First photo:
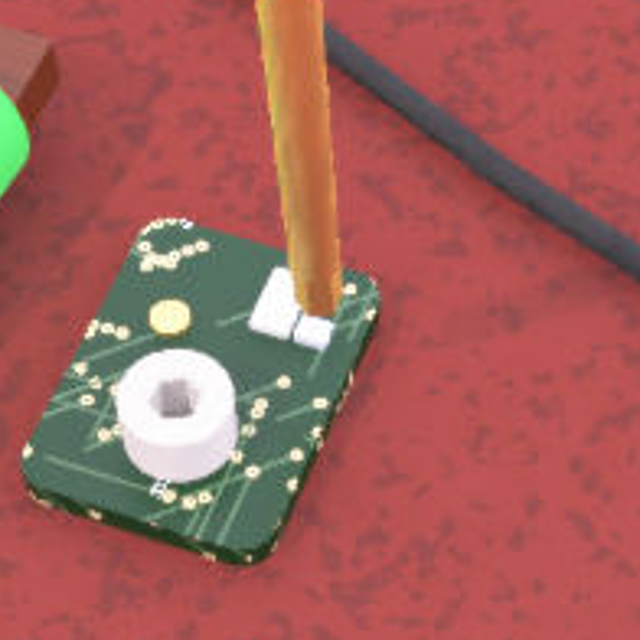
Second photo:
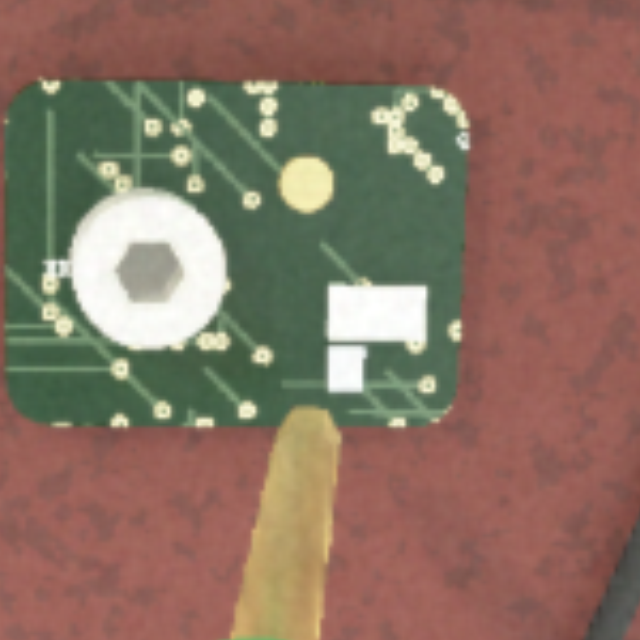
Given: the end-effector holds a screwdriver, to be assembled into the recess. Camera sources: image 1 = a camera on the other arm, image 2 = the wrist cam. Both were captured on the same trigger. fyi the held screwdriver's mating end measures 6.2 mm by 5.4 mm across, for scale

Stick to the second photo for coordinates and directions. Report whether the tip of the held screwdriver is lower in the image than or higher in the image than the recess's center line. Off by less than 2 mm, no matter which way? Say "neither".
Lower
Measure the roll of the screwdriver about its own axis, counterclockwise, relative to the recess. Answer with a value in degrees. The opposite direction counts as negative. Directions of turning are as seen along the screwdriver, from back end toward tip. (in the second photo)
0
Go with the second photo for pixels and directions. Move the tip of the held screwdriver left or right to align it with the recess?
Left
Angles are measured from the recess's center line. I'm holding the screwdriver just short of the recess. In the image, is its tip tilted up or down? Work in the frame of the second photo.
Up
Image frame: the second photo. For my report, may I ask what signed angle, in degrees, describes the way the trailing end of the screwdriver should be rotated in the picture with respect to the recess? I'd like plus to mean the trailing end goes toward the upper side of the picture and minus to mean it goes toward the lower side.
+3°
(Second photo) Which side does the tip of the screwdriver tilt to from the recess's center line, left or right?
Right
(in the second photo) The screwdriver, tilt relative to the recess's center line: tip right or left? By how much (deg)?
11° right
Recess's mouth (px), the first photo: (174, 395)
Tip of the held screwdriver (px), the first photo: (318, 298)
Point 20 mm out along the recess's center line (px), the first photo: (159, 294)
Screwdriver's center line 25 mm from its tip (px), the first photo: (308, 195)
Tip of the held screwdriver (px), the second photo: (308, 434)
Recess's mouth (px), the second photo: (150, 273)
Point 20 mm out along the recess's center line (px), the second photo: (168, 306)
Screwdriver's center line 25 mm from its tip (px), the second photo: (296, 513)
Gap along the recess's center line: 8.0 mm
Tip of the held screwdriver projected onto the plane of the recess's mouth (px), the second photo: (296, 416)
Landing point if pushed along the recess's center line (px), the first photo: (320, 338)
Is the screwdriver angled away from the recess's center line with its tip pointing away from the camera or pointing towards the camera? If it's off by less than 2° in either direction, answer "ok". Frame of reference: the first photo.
Away
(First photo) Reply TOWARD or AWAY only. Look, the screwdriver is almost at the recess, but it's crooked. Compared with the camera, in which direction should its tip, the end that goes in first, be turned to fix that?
TOWARD
